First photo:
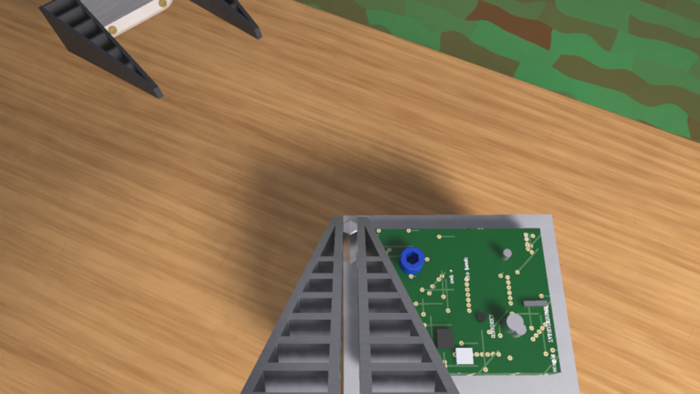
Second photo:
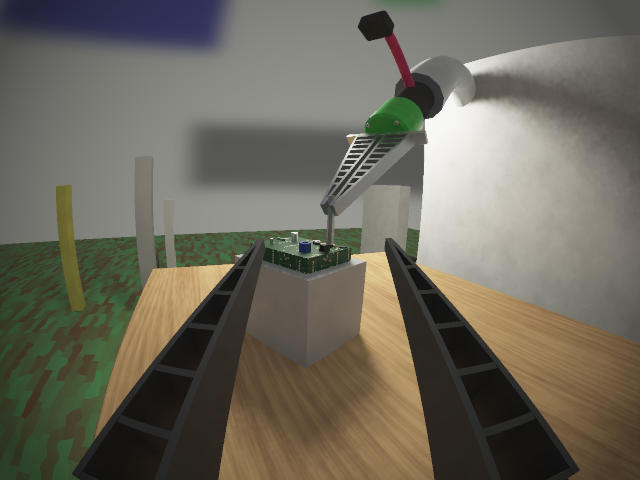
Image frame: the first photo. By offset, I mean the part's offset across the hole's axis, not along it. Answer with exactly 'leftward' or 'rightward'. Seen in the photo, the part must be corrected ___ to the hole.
rightward
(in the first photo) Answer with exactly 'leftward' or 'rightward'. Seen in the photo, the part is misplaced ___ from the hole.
leftward
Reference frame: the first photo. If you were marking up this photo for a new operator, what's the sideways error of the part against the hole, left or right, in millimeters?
Left, 27 mm
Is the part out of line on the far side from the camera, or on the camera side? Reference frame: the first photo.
On the camera side, 6 mm.
